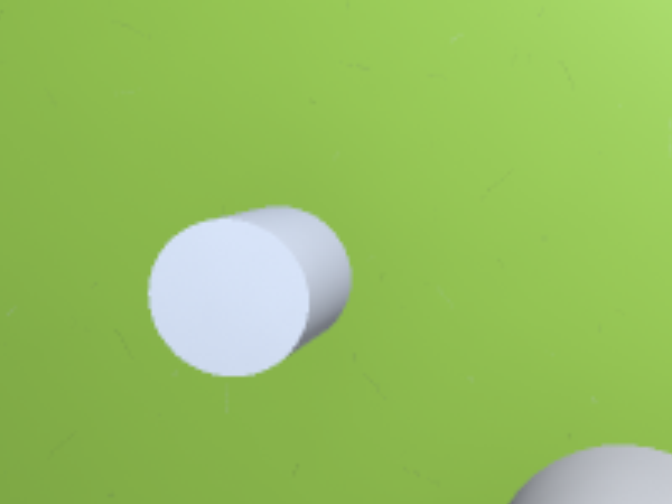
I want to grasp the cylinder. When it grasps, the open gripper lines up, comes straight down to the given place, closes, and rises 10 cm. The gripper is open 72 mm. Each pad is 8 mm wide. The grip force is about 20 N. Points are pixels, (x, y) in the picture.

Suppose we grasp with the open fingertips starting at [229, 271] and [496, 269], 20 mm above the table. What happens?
A finger hits the cylinder on the way in.
